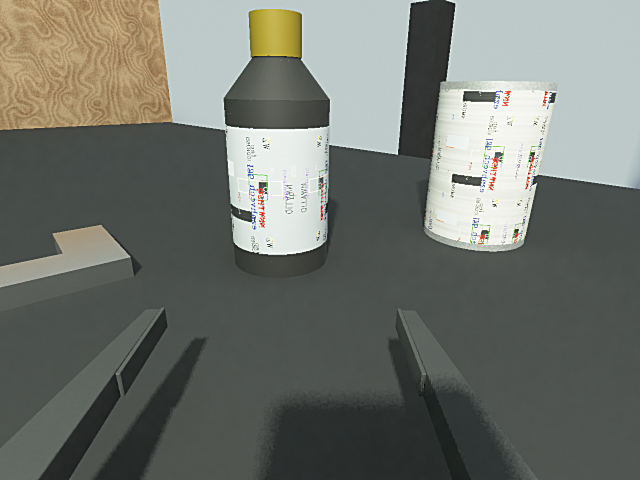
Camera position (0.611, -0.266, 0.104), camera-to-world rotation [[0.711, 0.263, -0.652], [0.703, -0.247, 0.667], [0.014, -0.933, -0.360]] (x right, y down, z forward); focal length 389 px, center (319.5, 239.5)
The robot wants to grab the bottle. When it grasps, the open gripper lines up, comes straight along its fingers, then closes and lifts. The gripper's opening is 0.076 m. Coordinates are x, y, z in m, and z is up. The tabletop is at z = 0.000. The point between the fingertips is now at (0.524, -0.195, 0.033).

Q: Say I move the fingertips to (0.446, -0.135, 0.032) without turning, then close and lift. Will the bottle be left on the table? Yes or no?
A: Yes

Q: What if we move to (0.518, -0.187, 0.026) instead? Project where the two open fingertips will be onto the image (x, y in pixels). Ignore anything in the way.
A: (180, 319) and (390, 320)

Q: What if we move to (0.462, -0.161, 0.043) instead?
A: (173, 223) and (330, 224)

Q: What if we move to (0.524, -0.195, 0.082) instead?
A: (144, 169) and (410, 172)
